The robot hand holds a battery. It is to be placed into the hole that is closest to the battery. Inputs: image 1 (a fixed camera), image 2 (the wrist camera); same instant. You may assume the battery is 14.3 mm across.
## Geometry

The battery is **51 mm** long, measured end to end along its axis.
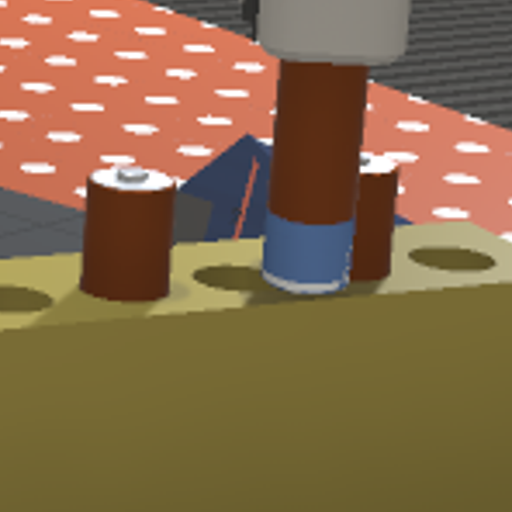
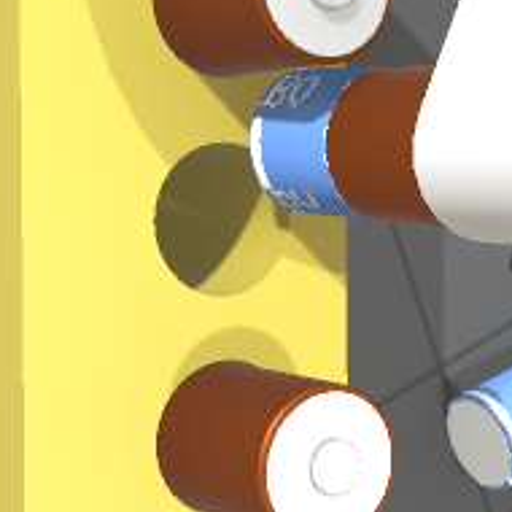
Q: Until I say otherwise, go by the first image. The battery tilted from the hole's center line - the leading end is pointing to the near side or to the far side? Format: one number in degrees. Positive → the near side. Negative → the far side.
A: -5

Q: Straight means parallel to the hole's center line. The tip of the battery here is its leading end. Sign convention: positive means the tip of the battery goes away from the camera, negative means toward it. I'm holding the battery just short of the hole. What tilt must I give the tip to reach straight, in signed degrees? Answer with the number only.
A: -5
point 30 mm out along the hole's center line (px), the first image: (251, 99)
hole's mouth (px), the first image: (237, 278)
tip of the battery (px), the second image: (306, 140)
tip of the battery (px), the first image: (304, 279)
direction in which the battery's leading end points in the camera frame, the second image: [-0.67, -0.04, 0.74]
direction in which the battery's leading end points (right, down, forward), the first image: [-0.06, 0.92, 0.38]
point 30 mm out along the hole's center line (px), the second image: (410, 228)
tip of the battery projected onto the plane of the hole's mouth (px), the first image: (303, 289)
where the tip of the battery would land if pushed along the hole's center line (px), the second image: (297, 140)
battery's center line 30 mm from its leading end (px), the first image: (321, 103)

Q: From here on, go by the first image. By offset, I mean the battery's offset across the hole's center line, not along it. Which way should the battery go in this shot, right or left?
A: It should go left.
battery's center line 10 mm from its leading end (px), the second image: (371, 143)
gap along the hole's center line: 2 mm

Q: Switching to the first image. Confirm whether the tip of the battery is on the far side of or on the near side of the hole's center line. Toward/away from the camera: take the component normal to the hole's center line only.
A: near side

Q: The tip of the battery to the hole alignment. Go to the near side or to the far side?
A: far side
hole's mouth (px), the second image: (223, 219)
